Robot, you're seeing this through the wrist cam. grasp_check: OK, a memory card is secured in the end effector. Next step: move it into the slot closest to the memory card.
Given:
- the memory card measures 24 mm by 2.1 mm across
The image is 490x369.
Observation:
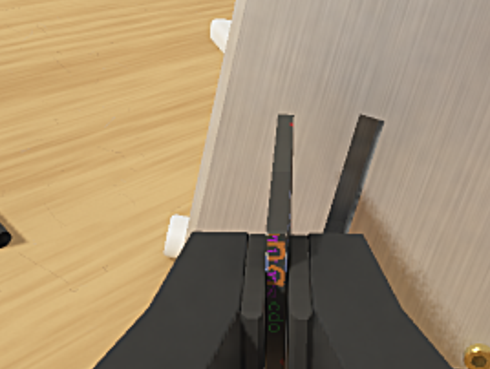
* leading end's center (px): (284, 195)
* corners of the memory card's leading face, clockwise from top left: (277, 113), (293, 114), (290, 270), (275, 270)
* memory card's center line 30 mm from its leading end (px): (275, 322)
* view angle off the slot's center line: 29°
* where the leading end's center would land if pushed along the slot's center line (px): (296, 158)

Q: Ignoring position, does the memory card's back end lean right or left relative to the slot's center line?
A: right

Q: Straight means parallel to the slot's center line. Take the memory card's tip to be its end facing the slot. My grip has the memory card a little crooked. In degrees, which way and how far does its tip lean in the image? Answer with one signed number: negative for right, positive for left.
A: 7°

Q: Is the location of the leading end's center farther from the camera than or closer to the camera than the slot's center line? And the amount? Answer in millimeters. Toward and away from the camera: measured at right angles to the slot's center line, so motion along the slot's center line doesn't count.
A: closer, 3.4 mm

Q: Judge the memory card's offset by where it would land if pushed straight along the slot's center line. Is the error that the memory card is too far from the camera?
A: No

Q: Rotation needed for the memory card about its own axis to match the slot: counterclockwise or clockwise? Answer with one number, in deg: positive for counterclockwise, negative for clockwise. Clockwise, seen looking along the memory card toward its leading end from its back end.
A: -13

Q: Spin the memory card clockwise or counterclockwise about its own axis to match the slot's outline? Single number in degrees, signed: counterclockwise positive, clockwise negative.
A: -13

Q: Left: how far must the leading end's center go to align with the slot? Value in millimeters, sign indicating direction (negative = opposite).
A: -8.8

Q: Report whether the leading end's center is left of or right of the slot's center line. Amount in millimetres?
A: left, 8.8 mm

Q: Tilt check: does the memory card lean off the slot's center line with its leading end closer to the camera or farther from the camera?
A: farther
